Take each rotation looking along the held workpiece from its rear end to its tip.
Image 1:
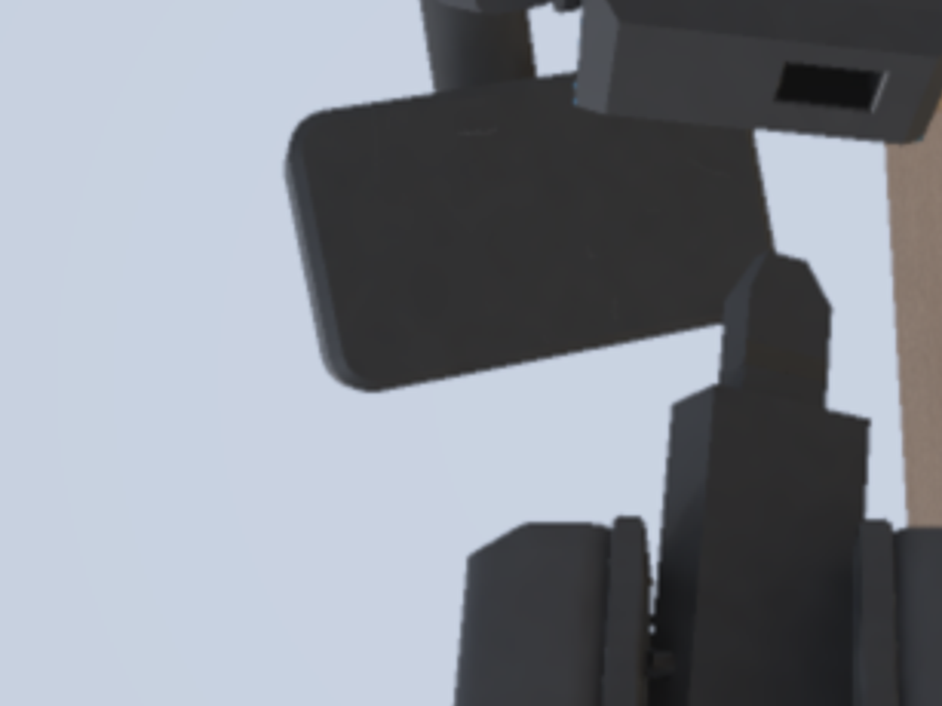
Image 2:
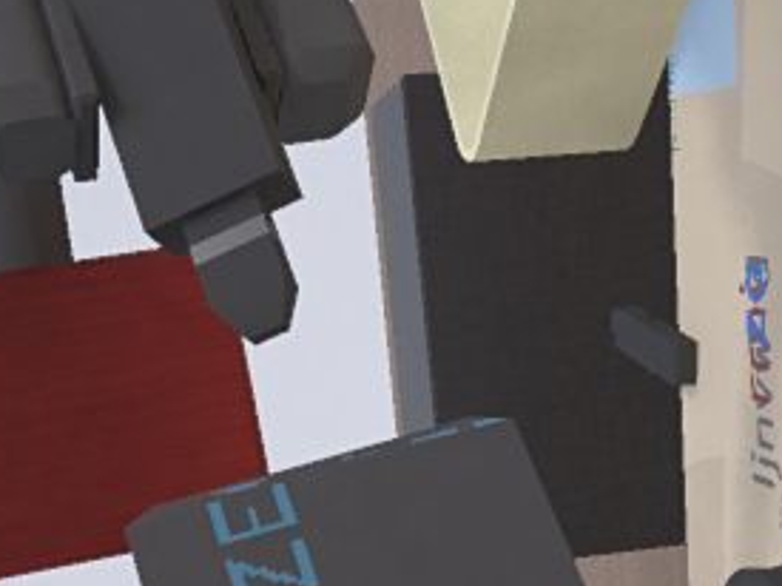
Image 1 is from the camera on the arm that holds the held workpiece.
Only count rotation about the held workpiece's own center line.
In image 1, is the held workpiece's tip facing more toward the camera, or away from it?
away
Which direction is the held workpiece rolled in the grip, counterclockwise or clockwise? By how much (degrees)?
clockwise, 29°
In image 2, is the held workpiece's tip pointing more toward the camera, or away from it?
toward
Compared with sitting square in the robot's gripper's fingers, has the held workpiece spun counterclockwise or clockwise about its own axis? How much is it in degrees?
clockwise, 29°
